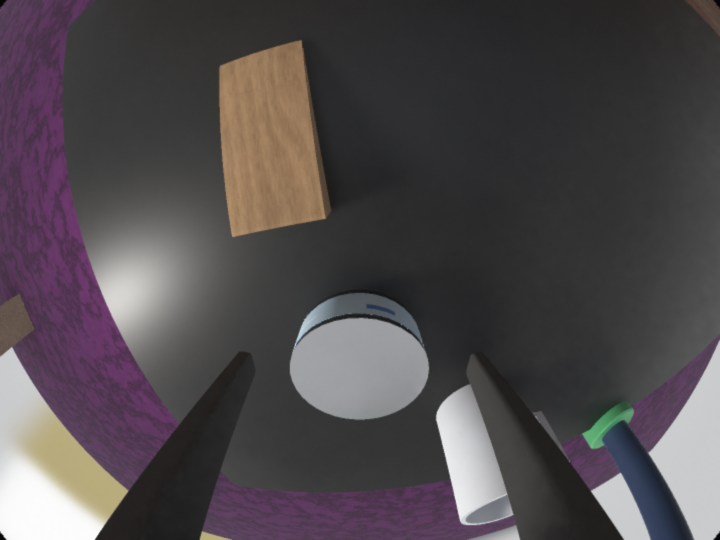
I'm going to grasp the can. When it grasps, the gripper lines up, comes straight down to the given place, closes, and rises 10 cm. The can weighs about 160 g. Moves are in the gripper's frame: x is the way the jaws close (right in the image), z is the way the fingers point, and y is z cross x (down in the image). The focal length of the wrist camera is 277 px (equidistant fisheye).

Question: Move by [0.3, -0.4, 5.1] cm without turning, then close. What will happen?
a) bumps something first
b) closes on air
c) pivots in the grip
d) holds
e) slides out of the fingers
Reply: e

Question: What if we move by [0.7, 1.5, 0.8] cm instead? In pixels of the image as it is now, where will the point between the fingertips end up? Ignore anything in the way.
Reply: [374, 380]

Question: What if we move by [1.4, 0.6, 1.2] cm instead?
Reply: [391, 359]

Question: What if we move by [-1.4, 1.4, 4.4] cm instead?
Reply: [337, 336]

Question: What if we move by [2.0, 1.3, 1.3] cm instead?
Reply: [401, 369]
